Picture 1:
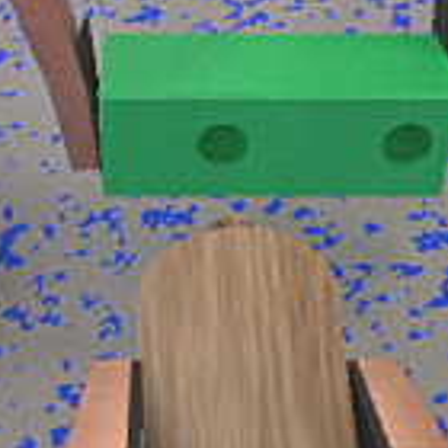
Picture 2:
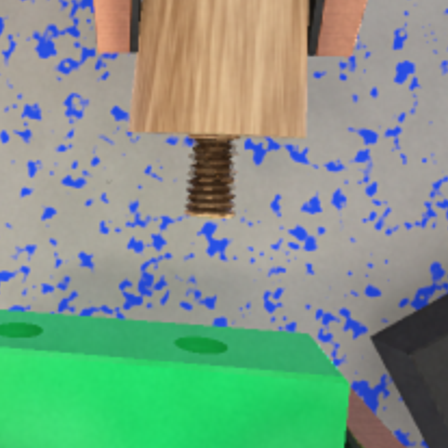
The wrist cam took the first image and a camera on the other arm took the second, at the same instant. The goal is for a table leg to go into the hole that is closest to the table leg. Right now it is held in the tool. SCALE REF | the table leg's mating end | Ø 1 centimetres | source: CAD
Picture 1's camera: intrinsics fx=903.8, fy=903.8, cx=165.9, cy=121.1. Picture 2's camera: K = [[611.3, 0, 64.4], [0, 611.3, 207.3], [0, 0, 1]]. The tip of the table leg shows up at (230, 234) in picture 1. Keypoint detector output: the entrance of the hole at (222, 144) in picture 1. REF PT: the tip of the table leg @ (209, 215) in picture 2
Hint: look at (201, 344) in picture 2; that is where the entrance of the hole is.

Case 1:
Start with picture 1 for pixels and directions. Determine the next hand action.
It's lined up and straight, so slide it straight in.
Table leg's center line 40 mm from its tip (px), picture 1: (248, 428)
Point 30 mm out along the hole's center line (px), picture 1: (232, 250)
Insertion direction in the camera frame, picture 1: [0.00, -0.60, 0.80]
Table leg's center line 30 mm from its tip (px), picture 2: (219, 58)
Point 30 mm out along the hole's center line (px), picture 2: (210, 195)
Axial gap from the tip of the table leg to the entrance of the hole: 26.1 mm
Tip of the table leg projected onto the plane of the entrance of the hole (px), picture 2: (201, 344)
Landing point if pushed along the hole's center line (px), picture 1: (222, 144)
